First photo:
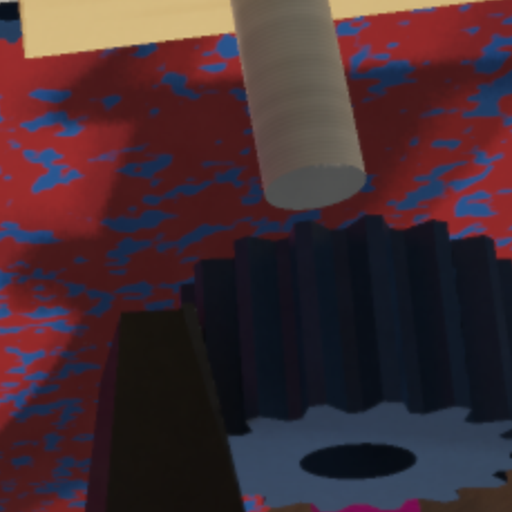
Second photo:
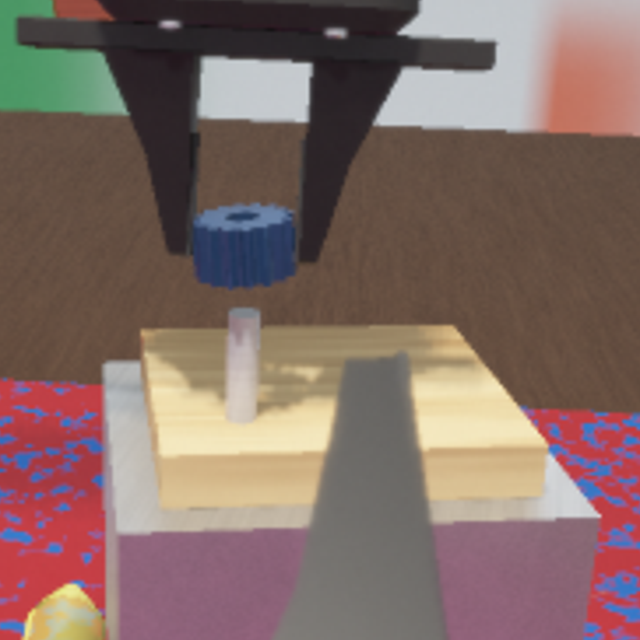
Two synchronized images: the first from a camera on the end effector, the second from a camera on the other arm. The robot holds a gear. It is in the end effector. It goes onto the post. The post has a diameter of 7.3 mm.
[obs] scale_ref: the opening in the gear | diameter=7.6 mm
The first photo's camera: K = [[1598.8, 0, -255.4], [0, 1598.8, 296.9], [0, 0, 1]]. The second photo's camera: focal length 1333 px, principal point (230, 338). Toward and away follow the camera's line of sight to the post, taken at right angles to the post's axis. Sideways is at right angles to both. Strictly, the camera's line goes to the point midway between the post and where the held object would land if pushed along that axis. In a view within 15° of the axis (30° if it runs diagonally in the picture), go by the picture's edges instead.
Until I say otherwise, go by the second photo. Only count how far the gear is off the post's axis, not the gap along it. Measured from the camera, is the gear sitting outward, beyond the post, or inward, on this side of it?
Outward
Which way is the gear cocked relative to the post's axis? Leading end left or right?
Right
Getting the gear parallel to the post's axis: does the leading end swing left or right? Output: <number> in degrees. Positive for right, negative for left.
-5
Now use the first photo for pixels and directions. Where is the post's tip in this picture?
(315, 187)
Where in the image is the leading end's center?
(341, 288)
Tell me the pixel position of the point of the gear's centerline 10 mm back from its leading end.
(353, 418)
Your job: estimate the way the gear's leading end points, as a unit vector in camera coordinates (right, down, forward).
[0.07, -0.91, 0.42]
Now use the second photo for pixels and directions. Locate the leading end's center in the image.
(245, 273)
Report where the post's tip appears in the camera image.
(244, 312)
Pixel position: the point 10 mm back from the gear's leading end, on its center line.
(243, 230)
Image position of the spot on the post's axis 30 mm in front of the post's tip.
(248, 183)
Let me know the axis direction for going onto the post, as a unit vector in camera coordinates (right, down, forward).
[-0.03, 0.94, 0.35]
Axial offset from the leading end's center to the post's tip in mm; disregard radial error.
9 mm
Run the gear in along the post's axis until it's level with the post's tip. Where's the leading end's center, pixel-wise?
(244, 311)
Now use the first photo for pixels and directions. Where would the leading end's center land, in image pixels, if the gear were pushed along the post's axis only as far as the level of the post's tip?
(319, 179)
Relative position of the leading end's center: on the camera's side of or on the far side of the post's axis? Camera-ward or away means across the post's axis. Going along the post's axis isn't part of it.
Camera's side
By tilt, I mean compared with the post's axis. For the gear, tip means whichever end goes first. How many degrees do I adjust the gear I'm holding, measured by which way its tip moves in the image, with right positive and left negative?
-5°
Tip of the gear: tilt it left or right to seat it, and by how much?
Left by 5°
